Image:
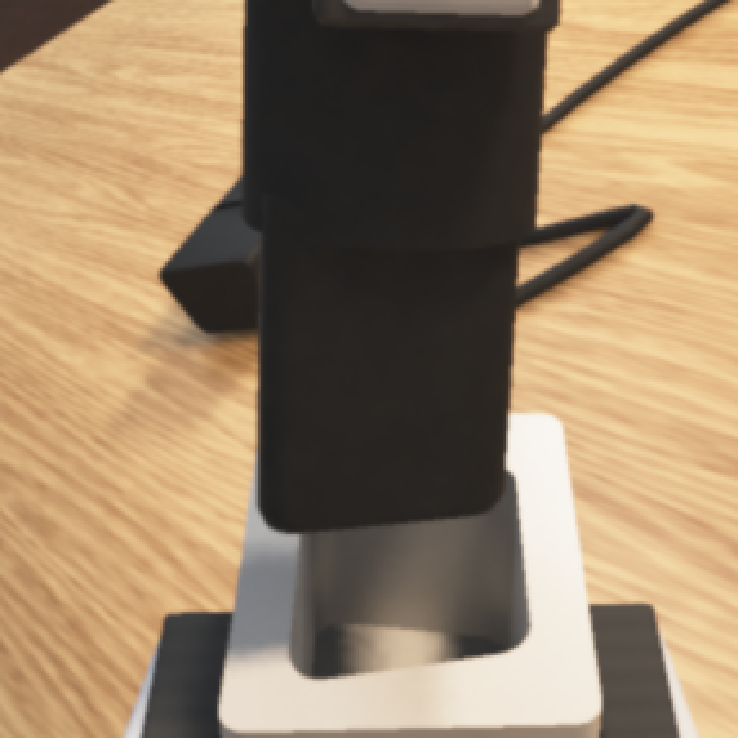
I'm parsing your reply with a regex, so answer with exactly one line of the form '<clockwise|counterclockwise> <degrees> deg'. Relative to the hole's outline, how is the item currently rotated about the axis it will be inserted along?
counterclockwise 5.3 deg
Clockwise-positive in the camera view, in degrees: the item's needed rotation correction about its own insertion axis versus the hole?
5.3°
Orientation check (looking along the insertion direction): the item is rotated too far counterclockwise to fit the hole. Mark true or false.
True
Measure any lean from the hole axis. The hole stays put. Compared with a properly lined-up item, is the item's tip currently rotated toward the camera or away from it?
The tip is rotated 14.1° toward the camera.
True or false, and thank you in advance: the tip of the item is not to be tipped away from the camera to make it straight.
False
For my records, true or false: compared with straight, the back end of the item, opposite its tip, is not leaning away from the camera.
False
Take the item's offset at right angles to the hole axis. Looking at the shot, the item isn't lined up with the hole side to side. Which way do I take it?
Right
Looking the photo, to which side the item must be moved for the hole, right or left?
Right
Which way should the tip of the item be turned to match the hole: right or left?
Right
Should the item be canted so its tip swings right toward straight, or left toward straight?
Right
